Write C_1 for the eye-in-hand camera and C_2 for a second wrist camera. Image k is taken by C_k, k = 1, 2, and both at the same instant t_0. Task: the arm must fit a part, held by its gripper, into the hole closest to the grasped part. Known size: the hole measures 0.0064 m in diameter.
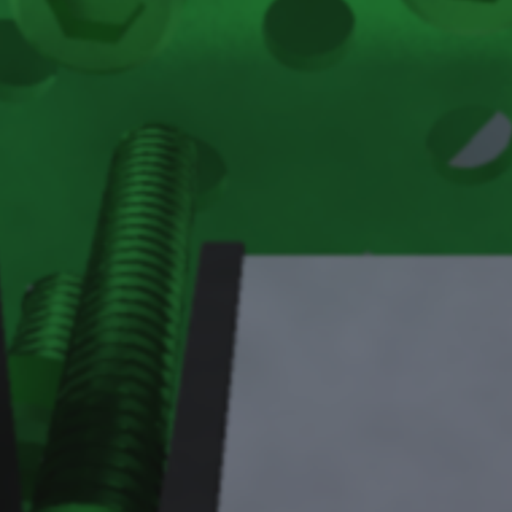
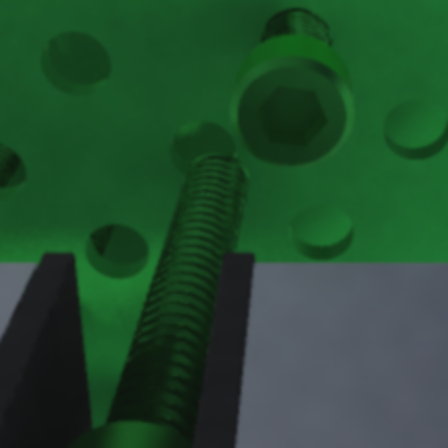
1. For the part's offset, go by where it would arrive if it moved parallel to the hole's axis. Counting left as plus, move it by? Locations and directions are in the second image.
2 mm
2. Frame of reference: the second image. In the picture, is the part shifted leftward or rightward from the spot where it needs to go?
It's shifted rightward.
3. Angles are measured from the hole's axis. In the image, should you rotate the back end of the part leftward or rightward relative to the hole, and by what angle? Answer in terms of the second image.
Rightward, 2°
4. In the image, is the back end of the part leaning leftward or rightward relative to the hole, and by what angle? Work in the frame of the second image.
Leftward, 2°
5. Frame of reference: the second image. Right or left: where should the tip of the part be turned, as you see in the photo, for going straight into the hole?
left
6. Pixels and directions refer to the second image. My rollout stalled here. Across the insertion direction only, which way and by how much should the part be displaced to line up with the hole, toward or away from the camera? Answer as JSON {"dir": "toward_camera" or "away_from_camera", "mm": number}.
{"dir": "toward_camera", "mm": 2}
